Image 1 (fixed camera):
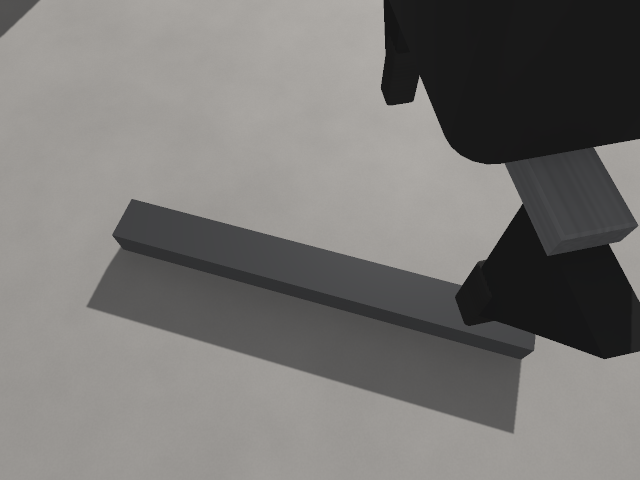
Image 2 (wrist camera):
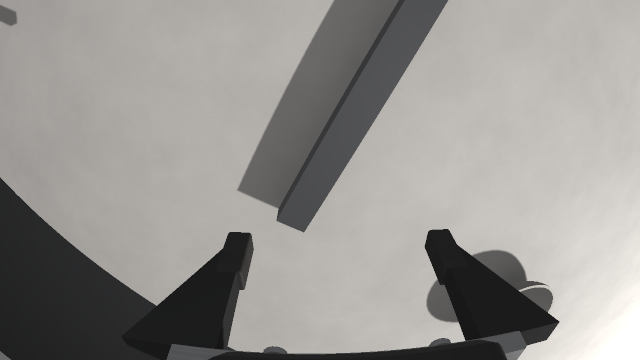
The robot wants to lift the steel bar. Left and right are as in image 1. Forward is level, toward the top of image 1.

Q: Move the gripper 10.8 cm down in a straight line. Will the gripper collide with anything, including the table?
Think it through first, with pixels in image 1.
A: Path of the gripper's tip: [432, 188] to [386, 315]
Height above the table: 9.6 cm to -1.2 cm
After 9.6 cm, a finger hits the table at [379, 242].
Answer: Yes.
